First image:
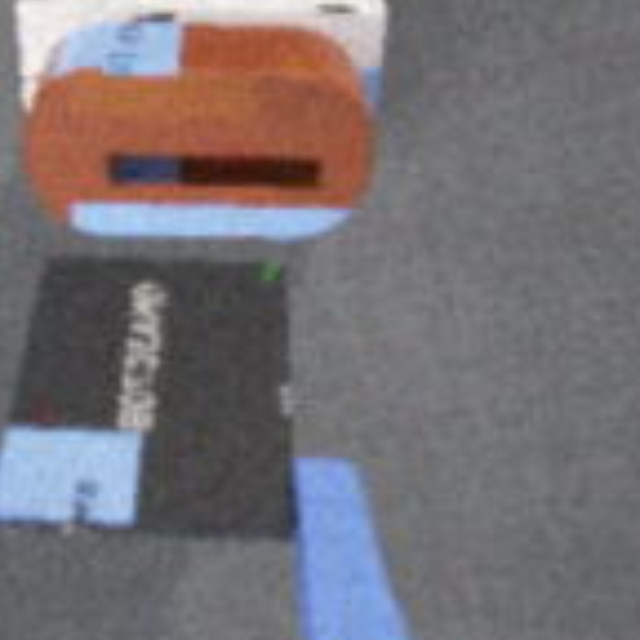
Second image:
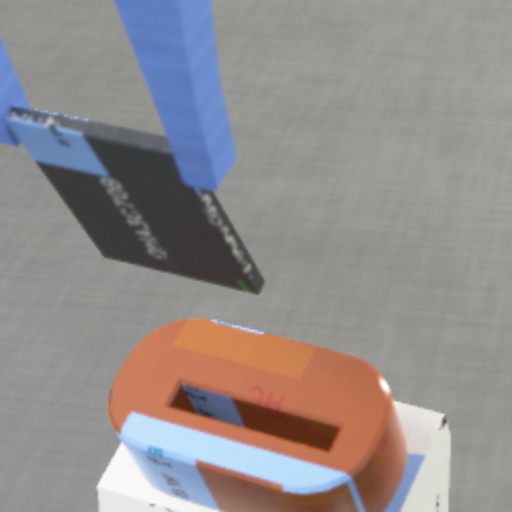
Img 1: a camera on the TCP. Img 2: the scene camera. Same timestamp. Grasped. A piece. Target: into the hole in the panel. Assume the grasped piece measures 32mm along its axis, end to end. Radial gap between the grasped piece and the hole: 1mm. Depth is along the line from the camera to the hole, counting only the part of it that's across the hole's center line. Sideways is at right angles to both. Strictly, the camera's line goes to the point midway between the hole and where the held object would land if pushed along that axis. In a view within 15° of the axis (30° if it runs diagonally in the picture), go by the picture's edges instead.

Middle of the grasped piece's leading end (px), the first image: (165,266)
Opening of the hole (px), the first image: (215,173)
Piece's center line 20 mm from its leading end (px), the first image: (152,414)
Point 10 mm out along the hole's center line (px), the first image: (215,216)
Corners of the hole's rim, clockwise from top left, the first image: (109,156), (323,161), (320,190), (110,185)
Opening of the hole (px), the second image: (252,414)
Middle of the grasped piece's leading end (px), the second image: (183,270)
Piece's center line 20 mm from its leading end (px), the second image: (128,185)
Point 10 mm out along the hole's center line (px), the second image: (234,376)
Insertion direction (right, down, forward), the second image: [0.20, 0.58, 0.79]
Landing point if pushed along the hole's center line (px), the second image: (235,381)
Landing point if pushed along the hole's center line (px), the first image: (175,140)
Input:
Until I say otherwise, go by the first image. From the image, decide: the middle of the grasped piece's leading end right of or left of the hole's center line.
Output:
Left
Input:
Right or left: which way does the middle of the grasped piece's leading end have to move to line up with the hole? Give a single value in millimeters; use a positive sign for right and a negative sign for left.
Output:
5.1
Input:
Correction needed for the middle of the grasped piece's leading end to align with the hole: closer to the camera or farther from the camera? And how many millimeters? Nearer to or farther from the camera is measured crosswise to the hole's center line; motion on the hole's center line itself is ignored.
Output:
4.3 mm farther
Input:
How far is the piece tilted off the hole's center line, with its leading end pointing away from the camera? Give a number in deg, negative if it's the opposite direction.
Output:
-6.1
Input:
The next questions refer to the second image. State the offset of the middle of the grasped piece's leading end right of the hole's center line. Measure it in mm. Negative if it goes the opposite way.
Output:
-0.2
